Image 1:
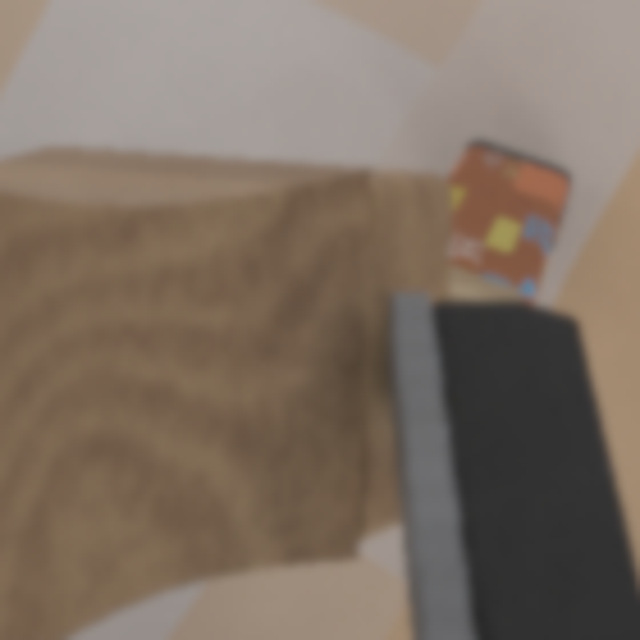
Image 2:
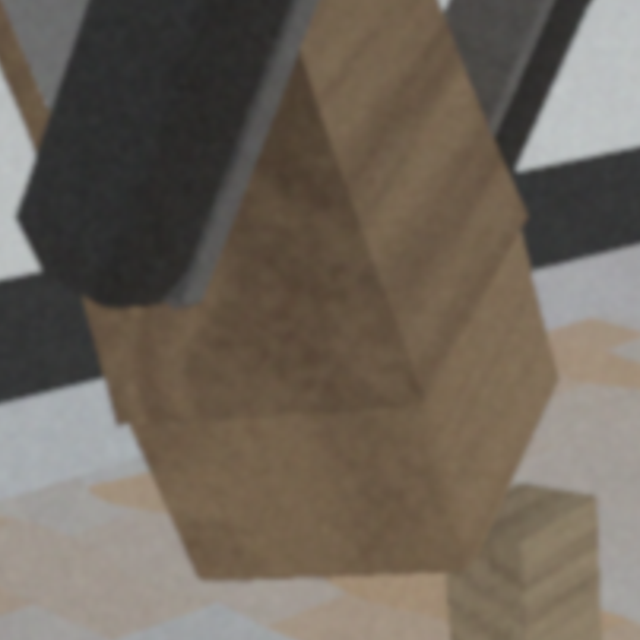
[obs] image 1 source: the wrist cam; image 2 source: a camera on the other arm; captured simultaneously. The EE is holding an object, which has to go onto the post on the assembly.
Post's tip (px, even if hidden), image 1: (398, 428)
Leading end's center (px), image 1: (285, 321)
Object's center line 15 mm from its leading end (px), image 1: (148, 346)
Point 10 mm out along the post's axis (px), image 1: (371, 484)
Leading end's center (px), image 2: (384, 476)
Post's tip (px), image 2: (520, 510)
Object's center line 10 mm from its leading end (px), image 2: (330, 324)
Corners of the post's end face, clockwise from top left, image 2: (439, 525), (520, 482), (599, 496), (520, 541)
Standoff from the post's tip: 3.8 mm
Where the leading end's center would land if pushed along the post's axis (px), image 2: (389, 538)
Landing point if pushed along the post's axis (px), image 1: (298, 306)
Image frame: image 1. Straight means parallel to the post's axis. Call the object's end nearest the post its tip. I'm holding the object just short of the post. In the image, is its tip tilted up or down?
Down
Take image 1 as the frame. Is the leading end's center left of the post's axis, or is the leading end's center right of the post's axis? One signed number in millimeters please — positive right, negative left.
-5.7
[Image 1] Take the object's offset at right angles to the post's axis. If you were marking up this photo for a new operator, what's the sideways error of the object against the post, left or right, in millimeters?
Left, 5.7 mm
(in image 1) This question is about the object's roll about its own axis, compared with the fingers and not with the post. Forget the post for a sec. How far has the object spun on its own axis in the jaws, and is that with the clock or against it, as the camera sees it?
3.3 degrees with the clock
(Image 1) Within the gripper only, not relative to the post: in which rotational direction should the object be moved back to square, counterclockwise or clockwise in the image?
Counterclockwise
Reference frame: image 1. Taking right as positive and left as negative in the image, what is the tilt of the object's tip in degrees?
15.5°
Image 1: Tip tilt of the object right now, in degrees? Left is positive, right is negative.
-15.5°
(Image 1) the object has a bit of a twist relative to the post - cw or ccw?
ccw
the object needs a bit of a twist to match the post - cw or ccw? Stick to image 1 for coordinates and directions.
cw
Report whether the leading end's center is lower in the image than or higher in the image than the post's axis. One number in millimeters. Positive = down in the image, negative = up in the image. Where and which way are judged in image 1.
-6.4
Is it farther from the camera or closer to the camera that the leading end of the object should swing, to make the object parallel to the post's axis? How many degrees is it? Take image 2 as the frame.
12.2° closer
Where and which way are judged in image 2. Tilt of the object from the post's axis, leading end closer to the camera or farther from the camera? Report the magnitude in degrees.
12.2° farther
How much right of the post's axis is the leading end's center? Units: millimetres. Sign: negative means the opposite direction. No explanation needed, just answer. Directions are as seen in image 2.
-8.0
